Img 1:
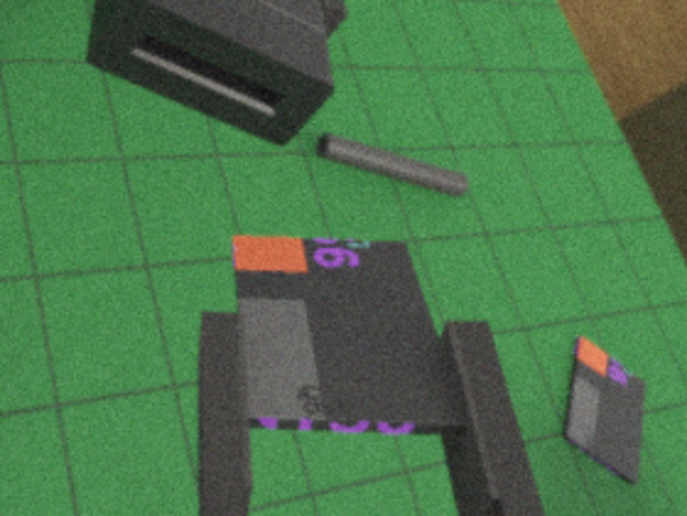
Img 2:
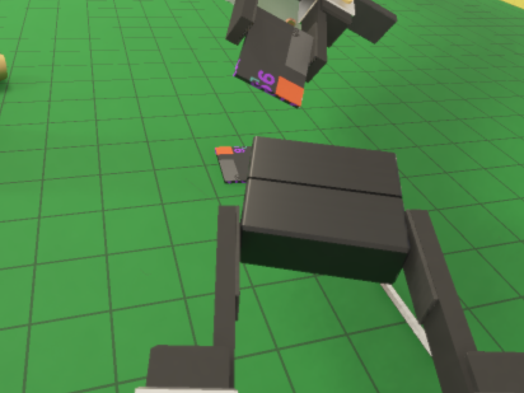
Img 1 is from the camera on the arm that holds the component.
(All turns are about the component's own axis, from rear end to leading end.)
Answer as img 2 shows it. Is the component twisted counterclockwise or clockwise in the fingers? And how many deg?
0°
